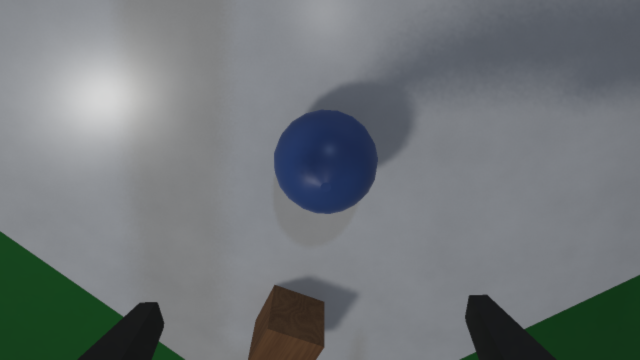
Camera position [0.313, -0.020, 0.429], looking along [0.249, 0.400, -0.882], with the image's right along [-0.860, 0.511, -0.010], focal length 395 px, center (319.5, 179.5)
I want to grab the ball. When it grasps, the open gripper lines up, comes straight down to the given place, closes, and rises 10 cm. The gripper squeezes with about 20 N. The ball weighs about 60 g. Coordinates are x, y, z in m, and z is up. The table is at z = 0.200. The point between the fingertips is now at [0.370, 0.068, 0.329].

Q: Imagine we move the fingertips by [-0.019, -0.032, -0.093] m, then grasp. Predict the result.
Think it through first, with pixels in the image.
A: Open fingertips: [213, 121] and [421, 114]
Their height above the table: 0.036 m
Way in: clear.
The fingers overlap it by 0.010 m from their tips.
They meet a corner or a slope.
That's too steep for friction to hold.
Answer: It slips out as the fingers close.

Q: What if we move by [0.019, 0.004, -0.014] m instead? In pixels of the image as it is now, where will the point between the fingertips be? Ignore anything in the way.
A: [276, 307]

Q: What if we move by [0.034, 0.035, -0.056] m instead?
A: [295, 293]

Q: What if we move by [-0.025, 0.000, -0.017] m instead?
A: [372, 248]
